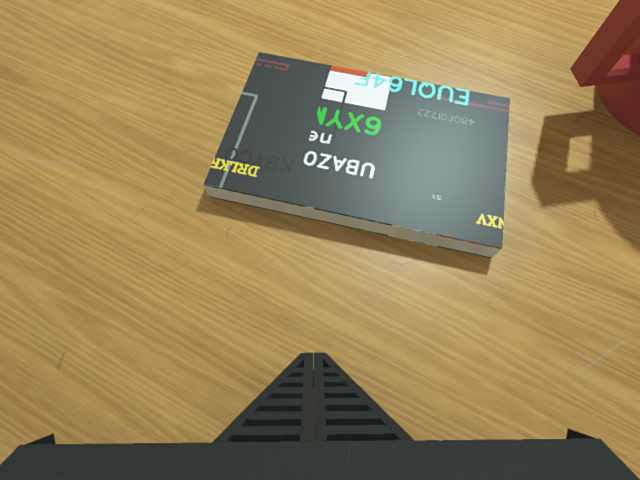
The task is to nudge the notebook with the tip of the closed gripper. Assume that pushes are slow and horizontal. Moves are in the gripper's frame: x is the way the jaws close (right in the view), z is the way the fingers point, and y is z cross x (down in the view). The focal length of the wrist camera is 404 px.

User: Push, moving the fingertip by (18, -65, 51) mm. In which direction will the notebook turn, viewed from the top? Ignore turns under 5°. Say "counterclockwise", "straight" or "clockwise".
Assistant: straight
